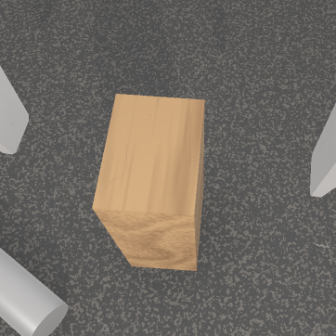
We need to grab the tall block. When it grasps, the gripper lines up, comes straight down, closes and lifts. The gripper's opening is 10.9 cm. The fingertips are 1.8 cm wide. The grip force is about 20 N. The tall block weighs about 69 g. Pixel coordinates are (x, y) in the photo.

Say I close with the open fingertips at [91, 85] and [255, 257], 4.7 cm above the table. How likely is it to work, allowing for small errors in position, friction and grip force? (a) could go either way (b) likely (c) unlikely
a
